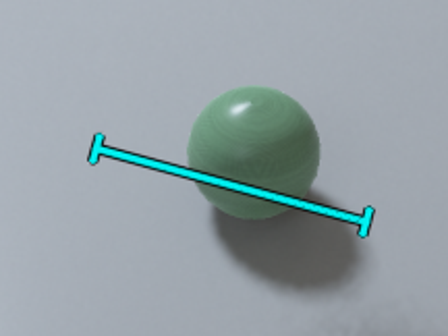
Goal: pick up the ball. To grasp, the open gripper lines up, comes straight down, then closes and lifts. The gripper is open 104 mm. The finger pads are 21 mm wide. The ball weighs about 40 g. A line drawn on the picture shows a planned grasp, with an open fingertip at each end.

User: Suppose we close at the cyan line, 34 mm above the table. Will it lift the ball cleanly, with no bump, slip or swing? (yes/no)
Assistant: no
